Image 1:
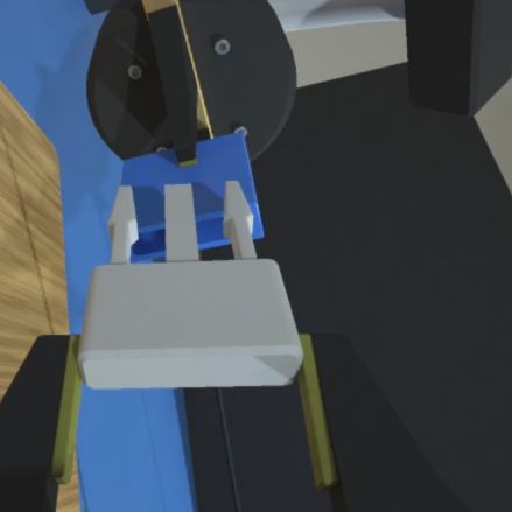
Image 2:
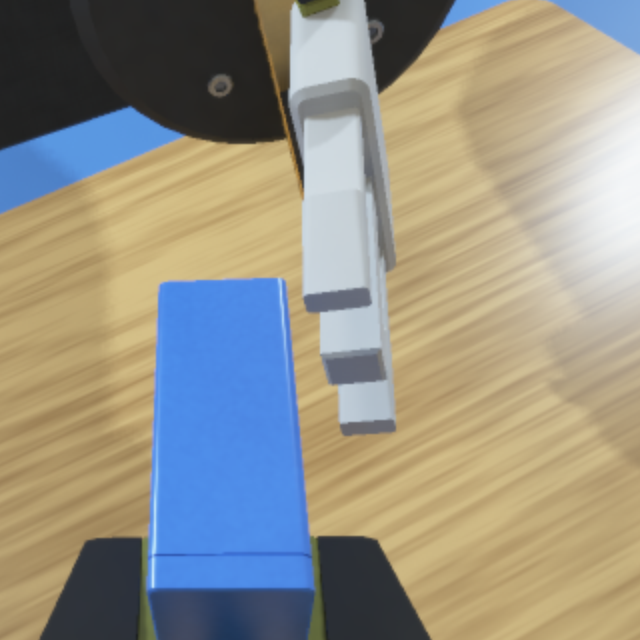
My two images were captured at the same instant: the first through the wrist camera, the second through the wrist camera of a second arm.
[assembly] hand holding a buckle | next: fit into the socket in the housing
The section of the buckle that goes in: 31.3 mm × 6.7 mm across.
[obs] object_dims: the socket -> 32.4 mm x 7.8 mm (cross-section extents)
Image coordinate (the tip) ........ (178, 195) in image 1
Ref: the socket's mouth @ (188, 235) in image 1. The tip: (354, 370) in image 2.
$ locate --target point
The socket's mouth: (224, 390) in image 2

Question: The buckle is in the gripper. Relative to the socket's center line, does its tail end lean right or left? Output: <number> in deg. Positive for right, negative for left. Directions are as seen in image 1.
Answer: 2
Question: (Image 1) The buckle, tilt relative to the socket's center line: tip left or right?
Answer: Left
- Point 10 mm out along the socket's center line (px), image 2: (223, 325)
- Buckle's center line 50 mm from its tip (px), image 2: (343, 97)
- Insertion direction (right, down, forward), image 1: [0.05, -0.69, 0.73]
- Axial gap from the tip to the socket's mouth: 1.6 mm
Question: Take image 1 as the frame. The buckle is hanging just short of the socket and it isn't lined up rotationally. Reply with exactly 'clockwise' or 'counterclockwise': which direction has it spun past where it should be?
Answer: clockwise
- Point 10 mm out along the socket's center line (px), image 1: (189, 262)
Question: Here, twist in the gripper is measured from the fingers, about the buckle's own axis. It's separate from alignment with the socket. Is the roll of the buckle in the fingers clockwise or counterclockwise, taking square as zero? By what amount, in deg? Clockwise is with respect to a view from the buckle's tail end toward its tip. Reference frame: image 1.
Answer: 0°
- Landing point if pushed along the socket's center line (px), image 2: (355, 381)
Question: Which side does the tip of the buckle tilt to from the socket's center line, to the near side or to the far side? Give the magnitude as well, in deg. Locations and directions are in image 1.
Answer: Far side, 5°
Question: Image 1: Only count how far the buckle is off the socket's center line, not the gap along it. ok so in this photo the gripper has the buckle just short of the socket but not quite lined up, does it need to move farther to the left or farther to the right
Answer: farther to the right
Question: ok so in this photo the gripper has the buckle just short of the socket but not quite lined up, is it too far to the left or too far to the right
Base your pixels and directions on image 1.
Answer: too far to the left
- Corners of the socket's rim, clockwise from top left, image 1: (125, 236), (248, 211), (253, 233), (134, 256)
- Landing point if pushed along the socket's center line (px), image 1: (178, 191)
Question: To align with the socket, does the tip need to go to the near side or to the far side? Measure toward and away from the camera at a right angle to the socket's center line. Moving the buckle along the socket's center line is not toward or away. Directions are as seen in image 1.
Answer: Far side
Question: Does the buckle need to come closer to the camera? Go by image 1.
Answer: No.
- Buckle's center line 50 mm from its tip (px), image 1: (188, 368)
